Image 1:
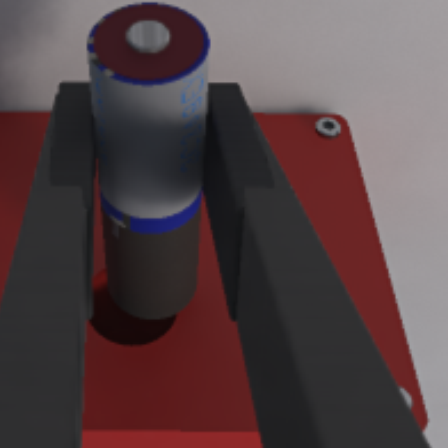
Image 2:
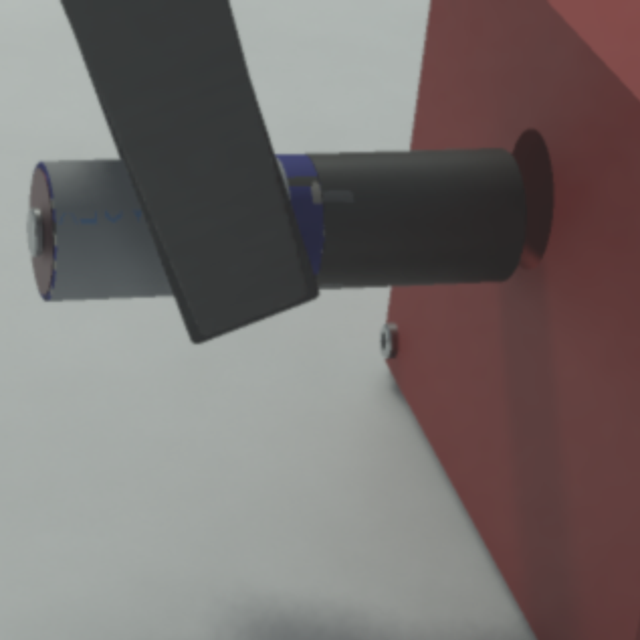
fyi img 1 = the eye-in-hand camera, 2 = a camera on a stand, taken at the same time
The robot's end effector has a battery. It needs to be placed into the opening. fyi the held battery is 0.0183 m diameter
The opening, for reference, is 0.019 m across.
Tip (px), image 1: [152, 279]
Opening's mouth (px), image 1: [131, 302]
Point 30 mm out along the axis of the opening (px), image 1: [135, 212]
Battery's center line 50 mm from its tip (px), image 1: [149, 109]
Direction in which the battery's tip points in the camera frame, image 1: [0.05, 0.71, 0.70]
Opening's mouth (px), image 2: [529, 199]
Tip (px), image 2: [502, 215]
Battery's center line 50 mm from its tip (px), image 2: [151, 227]
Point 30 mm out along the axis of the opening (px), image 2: [315, 201]
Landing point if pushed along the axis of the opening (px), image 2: [514, 215]
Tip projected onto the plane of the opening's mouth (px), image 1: [151, 284]

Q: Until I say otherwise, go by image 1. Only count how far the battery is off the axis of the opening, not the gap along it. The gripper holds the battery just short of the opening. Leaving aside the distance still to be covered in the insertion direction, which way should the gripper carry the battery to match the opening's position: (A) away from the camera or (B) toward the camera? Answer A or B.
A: B

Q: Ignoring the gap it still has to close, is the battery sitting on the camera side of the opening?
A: No

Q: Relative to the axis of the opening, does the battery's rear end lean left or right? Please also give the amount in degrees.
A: Left, 3.0°

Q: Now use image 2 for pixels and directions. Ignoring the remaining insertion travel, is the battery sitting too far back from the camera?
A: Yes.

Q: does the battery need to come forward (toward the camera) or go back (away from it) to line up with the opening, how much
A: forward, 5.6 mm
